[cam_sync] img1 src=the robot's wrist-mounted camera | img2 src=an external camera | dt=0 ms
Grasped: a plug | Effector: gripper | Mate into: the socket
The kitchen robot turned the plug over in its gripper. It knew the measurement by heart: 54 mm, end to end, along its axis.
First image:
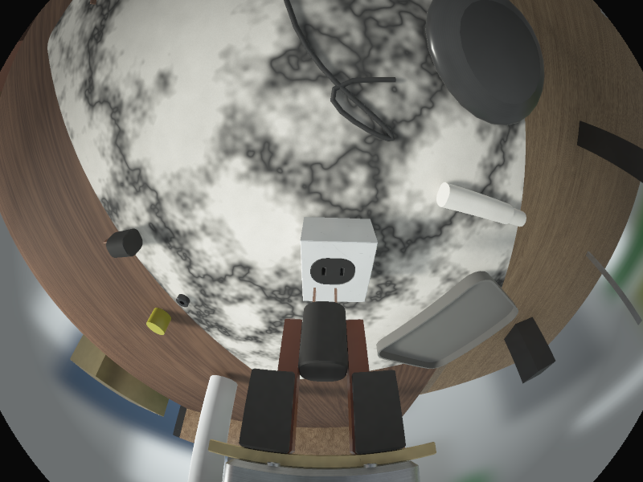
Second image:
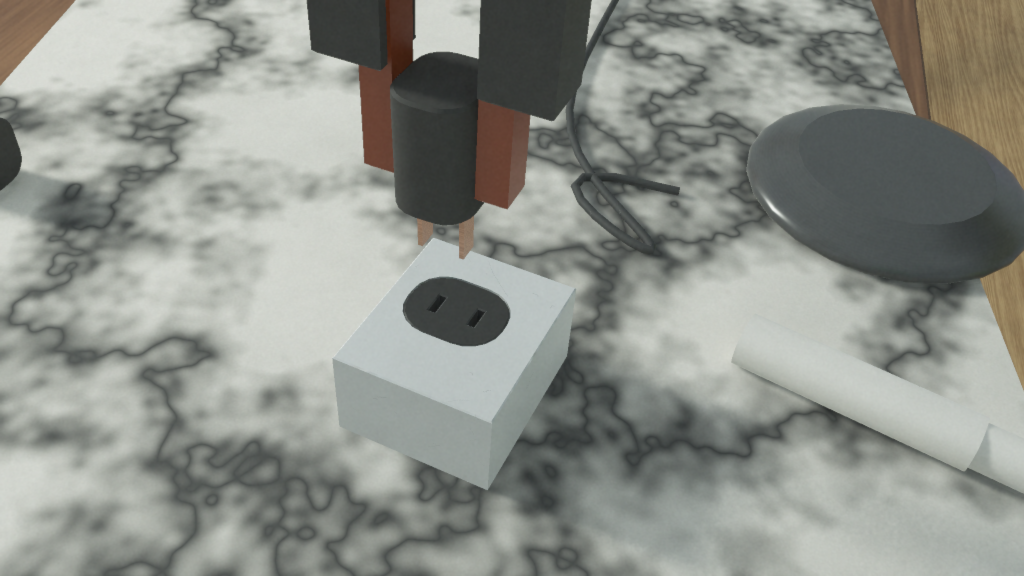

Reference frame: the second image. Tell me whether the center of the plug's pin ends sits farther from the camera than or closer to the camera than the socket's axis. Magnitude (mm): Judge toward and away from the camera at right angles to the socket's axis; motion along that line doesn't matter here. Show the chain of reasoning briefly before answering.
The second image: tip at [445, 246], socket at [456, 310]
The first image: tip at [325, 291], socket at [332, 272]
Let g be the gap along the axis, d the offset away from the second image's camera, and s the offset to the right in the second image
s ≈ -3.5 mm
In the second image it looks 17.8 mm out along the axis: 0.71 g + 0.71 d + 0.01 s = 17.8
In the first image it looks 11.6 mm out along the axis: 0.68 g - 0.67 d - 0.28 s = 11.6
Solving: g = 20.3 mm, d = 4.8 mm
Answer: Farther, 4.8 mm
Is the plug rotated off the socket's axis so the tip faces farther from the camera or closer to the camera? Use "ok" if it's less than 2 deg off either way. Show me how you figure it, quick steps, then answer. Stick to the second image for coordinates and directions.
If it were straight, the plug would be seen about 49° from end-on
It's seen about 49° from end-on
Its rear end leans 49 - 49 = 0°
Answer: ok
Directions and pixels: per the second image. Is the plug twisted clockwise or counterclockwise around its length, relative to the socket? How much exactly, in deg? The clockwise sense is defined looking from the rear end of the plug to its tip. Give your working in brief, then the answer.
Across its tip, its midline runs from [423, 239] to [468, 254]
Matched to the socket, that would run from [423, 238] to [468, 254]
So it's rolled about 1° counterclockwise
Answer: Counterclockwise, 1 deg
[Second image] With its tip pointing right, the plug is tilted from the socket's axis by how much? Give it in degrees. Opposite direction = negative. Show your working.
Tip at [445, 246]
50 mm back along its center line: [444, 92]
If it were straight, that would be at [447, 92]
The difference has a component of 2.9 px left
At about 4.09 px/mm, that's 2.9 / 4.09 = 0.7 mm
Its rear end leans asin(0.7 / 50) = 1° that way, so its tip points right
Answer: 1
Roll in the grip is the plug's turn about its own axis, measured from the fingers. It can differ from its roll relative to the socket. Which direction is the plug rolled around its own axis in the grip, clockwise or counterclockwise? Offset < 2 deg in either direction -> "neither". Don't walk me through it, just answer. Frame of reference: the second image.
neither
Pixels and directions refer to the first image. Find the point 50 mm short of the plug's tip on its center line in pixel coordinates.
[323, 366]
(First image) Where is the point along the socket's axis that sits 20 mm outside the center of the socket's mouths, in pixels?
[333, 293]
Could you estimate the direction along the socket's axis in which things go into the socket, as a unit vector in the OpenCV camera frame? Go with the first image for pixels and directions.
[0.02, -0.58, 0.82]
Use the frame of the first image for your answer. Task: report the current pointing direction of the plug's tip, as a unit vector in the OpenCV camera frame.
[0.03, -0.58, 0.82]
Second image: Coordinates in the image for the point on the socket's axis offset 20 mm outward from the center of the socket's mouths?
[458, 259]
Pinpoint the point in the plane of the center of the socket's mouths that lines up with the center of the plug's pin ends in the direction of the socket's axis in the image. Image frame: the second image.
[445, 298]
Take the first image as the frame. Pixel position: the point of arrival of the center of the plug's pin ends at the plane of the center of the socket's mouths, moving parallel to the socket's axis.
[325, 268]
